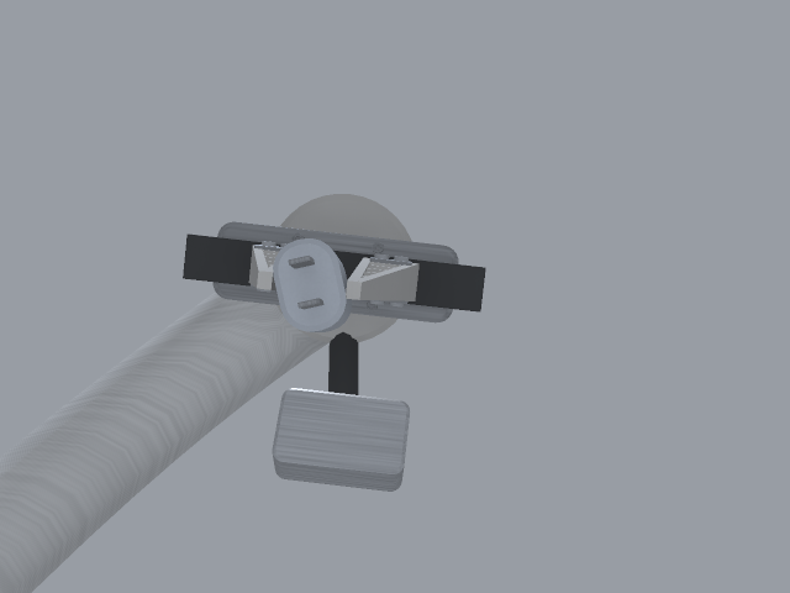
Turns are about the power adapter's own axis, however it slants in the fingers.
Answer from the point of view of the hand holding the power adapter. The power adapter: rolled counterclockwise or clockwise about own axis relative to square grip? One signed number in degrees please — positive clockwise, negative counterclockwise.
19.1
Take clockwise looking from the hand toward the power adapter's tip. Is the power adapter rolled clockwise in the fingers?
Yes
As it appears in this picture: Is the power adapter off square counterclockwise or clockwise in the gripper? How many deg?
Counterclockwise, 19.1 degrees
